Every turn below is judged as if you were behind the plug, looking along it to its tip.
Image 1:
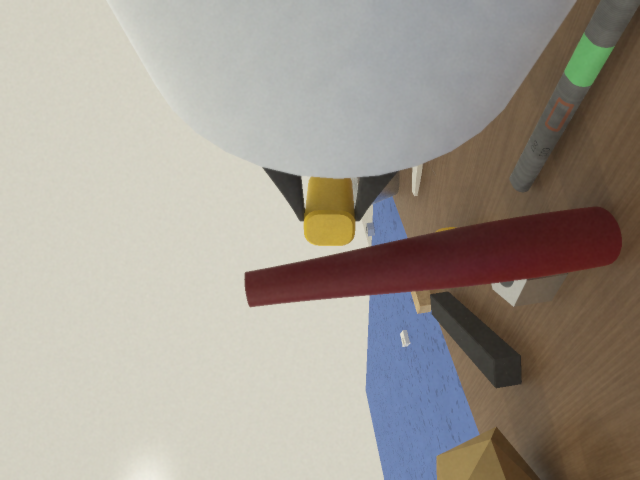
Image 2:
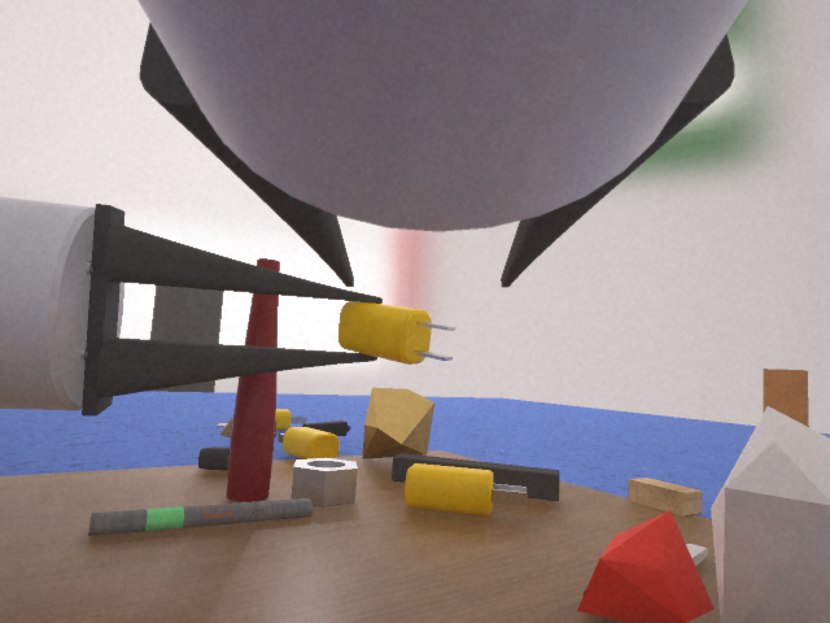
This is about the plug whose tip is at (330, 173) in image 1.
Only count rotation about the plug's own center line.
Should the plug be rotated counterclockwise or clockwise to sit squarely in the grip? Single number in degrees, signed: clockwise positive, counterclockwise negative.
0
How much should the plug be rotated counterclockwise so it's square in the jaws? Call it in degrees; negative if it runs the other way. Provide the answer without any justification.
0
